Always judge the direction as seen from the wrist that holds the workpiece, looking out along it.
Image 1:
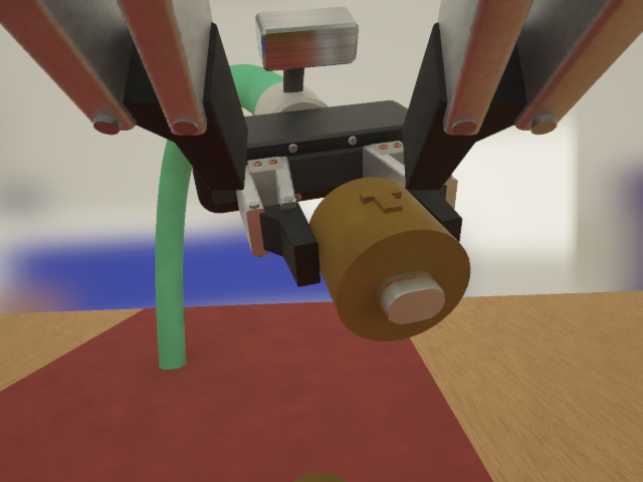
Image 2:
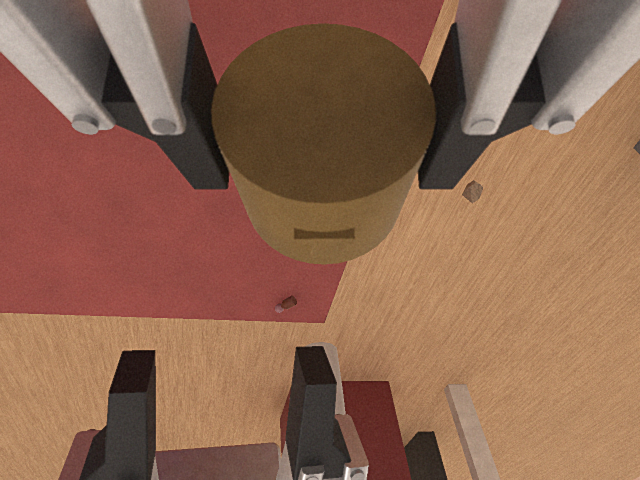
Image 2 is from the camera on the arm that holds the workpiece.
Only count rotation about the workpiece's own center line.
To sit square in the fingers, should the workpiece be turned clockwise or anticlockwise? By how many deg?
0 degrees
